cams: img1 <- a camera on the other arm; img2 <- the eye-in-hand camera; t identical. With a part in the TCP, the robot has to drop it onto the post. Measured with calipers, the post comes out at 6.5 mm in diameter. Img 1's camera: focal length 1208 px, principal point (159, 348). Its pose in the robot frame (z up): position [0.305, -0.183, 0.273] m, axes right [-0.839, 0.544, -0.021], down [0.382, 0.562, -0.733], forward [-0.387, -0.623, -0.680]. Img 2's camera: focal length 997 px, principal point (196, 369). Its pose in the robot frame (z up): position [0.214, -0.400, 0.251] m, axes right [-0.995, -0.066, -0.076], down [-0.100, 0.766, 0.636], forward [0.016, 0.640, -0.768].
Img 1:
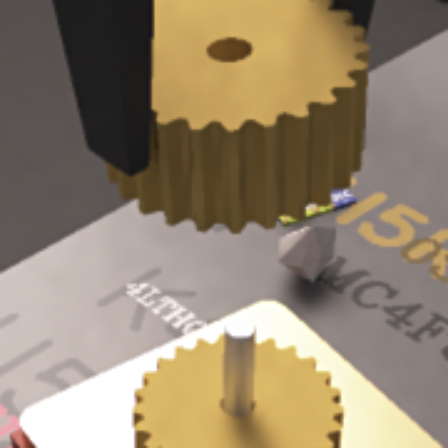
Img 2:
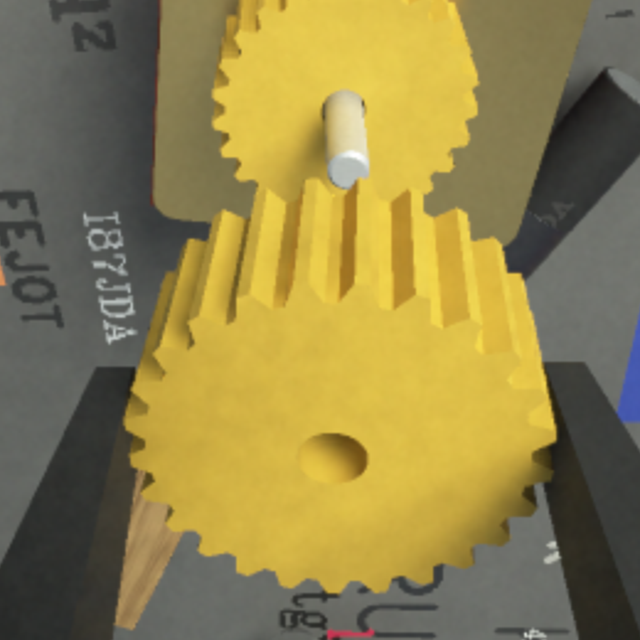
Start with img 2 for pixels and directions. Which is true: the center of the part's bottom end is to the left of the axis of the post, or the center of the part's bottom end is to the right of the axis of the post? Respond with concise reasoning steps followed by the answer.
Leading end at (338, 343), post at (348, 172)
Gap along the axis ≈ 43.0 mm
Pushed straight on, it lands at (328, 171)
Its miss has a component of 19.6 px to the left
Scale that way ≈ 6.56 px/mm
Offset = 19.6 / 6.56 = 3.0 mm
Answer: Left
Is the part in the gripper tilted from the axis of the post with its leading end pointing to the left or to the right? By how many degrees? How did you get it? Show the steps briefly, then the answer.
Leading end at (338, 343)
20 mm back along its center line: (332, 458)
If it were straight, that would be at (344, 459)
The difference has a component of 11.8 px to the left
At about 9.53 px/mm, that's 11.8 / 9.53 = 1.2 mm
Its rear end leans asin(1.2 / 20) = 3° that way, so its leading end points to the right
Answer: Right, 3 degrees
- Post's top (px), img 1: (240, 327)
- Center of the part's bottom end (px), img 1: (232, 150)
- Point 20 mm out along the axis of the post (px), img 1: (242, 248)
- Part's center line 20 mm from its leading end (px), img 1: (229, 49)
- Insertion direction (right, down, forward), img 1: [0.02, 0.73, 0.68]
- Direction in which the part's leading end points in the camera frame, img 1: [0.07, 0.71, 0.71]
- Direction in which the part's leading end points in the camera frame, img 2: [0.14, -0.63, 0.76]
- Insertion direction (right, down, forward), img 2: [0.08, -0.64, 0.77]
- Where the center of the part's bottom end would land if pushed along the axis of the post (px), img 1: (228, 333)
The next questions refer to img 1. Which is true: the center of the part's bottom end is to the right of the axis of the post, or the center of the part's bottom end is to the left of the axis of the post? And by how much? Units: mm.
Left, 2.3 mm
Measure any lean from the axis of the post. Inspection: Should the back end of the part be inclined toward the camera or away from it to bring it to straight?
The back end should be inclined 2° away from the camera.
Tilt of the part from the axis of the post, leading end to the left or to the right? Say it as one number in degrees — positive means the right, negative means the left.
3
